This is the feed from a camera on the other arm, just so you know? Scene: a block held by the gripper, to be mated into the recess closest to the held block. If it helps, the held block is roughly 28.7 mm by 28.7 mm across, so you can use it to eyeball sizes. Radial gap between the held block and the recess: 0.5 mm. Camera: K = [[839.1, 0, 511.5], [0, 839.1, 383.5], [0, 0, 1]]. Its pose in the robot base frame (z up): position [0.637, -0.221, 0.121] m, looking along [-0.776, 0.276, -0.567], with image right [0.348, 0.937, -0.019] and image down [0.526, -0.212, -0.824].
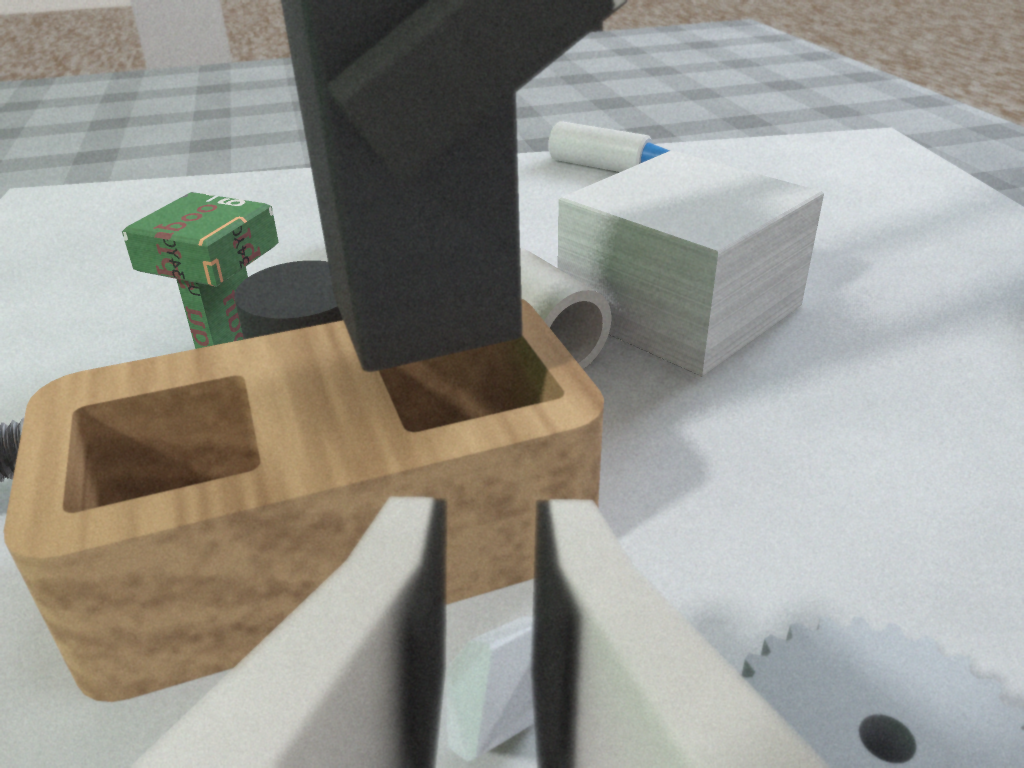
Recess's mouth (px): (463, 371)
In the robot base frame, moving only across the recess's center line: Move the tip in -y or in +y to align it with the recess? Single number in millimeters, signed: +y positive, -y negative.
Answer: 5.1
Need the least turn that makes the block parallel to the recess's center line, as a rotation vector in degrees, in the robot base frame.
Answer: [-1, -2, 0]
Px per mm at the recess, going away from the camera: 3.0
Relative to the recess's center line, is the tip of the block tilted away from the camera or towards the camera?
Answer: Away
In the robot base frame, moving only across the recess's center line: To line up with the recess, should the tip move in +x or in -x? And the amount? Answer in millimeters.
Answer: +x, 5.8 mm
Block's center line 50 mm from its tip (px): (393, 26)
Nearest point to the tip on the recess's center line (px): (460, 323)
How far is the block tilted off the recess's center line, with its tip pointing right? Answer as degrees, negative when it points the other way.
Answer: 1
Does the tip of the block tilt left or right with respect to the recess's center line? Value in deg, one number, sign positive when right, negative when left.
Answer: 1
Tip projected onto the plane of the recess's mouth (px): (428, 361)
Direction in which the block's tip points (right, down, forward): [0.03, 0.80, 0.59]
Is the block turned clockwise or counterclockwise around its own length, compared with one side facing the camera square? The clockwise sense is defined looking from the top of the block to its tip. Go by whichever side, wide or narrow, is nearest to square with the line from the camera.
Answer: Counterclockwise
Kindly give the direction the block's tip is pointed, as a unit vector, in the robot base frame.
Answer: [-0.03, 0.02, -1.00]
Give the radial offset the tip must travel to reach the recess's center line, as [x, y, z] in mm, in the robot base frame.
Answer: [5.8, 5.1, 0.0]
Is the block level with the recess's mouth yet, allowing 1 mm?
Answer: No
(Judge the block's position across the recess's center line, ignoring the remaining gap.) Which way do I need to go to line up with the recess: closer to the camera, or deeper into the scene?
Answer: Closer to the camera.
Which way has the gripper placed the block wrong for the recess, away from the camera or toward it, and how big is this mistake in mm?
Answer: Away from the camera, 4.4 mm.
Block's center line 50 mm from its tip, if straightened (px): (398, 24)
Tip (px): (424, 314)
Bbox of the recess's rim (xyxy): [368, 319, 568, 434]
